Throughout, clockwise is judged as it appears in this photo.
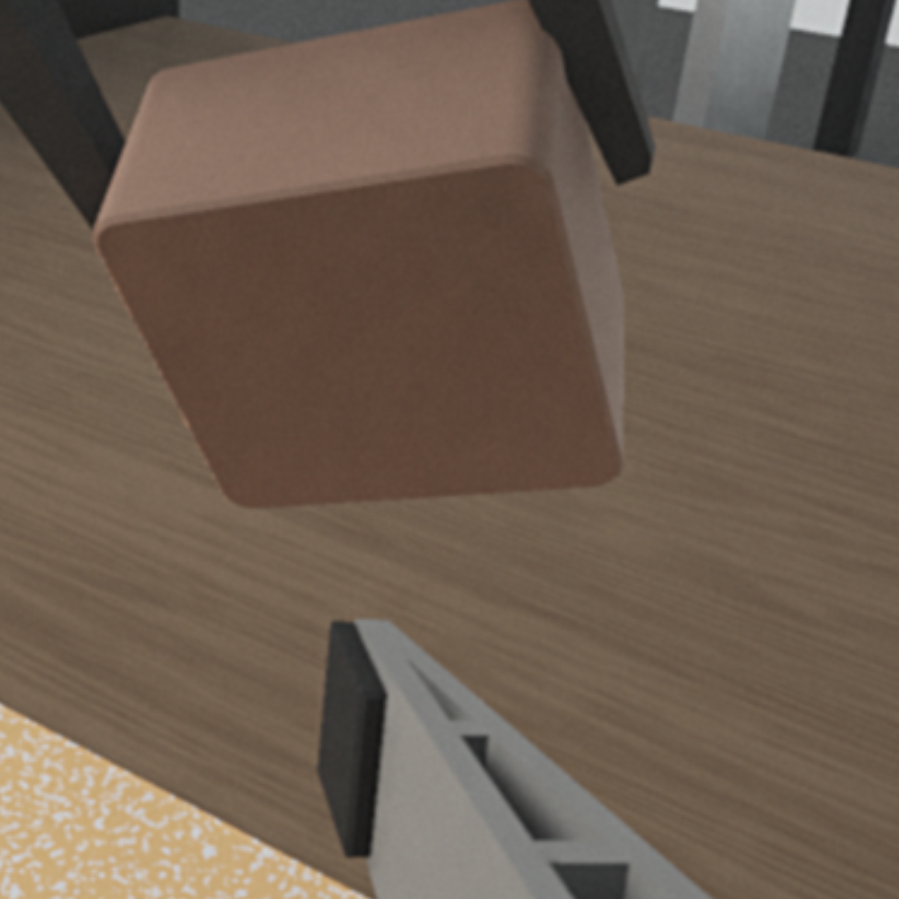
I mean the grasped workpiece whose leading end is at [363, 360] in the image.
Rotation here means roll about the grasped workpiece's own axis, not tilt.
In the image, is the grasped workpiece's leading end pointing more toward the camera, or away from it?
toward
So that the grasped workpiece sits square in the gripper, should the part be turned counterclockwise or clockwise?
counterclockwise
